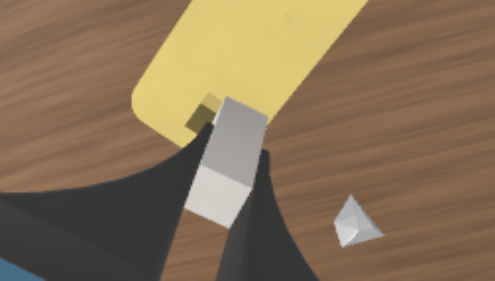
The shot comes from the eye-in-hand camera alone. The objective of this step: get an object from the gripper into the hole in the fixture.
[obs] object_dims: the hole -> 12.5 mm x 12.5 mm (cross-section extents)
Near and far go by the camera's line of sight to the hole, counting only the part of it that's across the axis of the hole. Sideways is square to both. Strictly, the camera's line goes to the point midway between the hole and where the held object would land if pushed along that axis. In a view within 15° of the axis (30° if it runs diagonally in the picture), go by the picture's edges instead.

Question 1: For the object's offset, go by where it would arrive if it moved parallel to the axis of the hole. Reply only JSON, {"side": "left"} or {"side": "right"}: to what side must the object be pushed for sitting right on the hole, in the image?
{"side": "left"}
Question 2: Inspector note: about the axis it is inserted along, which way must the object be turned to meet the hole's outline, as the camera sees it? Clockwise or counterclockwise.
clockwise
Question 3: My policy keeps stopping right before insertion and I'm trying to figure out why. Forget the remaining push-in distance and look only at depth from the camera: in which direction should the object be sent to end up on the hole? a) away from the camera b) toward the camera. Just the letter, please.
a
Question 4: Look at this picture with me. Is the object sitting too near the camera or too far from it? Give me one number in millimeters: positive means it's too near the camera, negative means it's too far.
+5 mm
